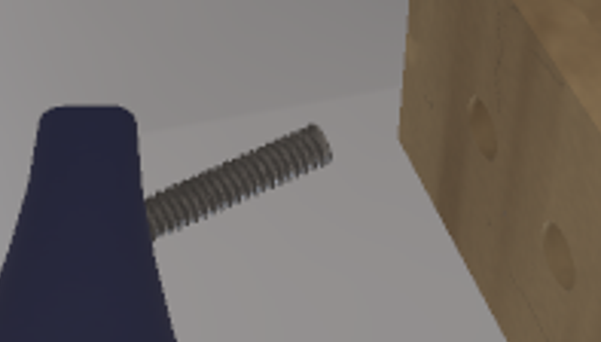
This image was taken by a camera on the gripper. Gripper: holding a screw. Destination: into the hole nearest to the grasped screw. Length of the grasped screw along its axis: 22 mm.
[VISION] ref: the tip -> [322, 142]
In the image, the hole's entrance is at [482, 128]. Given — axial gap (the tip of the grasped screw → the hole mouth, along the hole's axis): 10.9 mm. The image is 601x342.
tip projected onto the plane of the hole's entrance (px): [473, 107]
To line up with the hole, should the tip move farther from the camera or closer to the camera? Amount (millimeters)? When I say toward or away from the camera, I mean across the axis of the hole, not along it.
closer, 0.6 mm
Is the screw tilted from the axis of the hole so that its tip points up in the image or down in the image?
up
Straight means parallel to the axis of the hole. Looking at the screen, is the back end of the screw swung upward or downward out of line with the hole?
downward
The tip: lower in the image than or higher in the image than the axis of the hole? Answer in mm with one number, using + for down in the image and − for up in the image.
-1.5
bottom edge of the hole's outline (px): [491, 160]
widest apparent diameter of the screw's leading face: 46 px
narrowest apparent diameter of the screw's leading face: 11 px
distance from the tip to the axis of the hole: 1.6 mm
